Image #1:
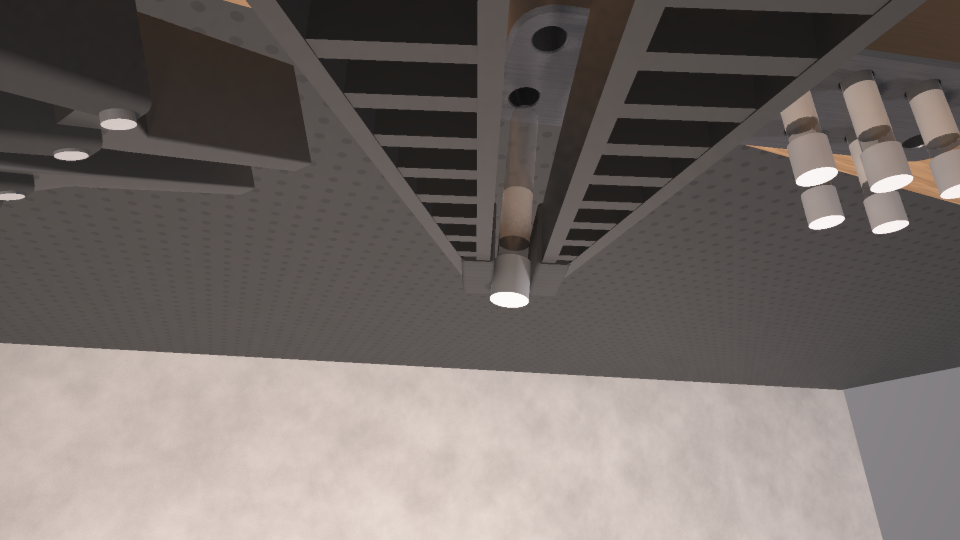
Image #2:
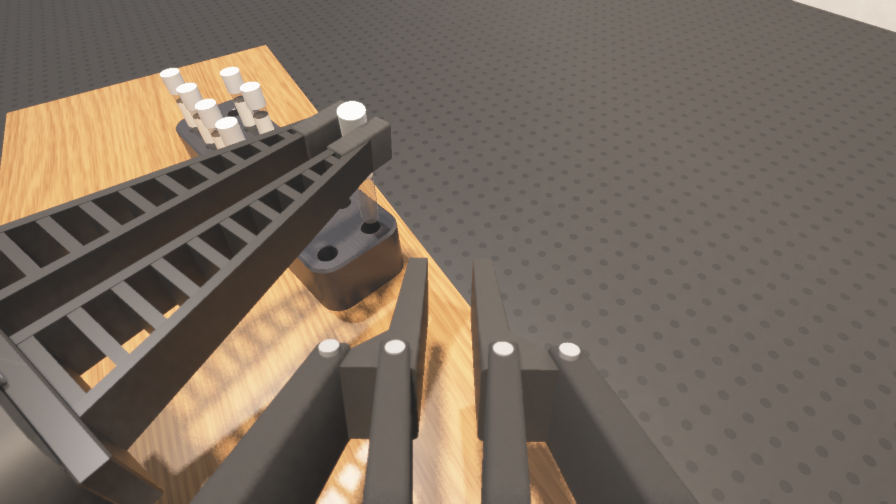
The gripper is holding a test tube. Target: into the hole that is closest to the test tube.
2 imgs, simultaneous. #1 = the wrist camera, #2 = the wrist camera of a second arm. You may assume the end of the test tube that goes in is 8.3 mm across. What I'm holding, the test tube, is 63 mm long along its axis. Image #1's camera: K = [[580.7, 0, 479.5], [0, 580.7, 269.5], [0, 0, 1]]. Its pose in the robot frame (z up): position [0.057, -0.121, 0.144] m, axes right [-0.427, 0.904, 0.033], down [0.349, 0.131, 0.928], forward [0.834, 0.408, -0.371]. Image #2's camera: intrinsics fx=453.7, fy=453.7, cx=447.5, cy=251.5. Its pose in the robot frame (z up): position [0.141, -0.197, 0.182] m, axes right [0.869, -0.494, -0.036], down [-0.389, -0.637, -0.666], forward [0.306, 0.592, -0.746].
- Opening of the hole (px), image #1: x=524, y=98
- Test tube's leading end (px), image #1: x=525, y=108
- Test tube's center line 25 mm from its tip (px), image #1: x=519, y=176
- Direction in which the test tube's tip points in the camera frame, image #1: [0.10, -0.89, 0.44]
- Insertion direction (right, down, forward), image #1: [-0.03, -0.93, 0.37]
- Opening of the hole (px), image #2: x=370, y=226
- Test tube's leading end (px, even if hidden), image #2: x=371, y=220
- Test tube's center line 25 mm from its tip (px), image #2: x=364, y=184
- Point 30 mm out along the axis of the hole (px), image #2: x=358, y=176
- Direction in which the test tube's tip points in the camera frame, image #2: [-0.03, 0.56, 0.83]
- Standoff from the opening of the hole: 3.0 mm
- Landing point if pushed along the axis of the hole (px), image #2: x=372, y=224
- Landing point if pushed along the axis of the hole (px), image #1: x=524, y=100
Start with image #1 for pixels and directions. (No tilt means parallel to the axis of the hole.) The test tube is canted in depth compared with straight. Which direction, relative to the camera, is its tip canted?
Away from the camera
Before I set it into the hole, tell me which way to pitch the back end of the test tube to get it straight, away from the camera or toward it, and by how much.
Away from the camera by 5.2°
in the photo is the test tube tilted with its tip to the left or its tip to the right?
right
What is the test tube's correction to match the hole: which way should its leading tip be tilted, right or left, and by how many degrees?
Left, 7.0 degrees
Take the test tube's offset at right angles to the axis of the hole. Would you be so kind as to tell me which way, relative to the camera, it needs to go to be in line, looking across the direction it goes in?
Toward the camera
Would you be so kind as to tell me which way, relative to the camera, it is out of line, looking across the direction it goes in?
Away from the camera
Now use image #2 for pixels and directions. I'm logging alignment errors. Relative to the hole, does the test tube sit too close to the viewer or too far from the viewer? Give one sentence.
It sits too far from the viewer.
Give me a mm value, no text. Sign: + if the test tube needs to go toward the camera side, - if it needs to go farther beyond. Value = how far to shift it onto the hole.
1.0
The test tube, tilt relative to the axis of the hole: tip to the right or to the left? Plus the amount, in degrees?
1.5° left
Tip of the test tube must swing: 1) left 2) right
2
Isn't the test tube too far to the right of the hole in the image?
Yes
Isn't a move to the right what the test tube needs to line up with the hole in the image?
No
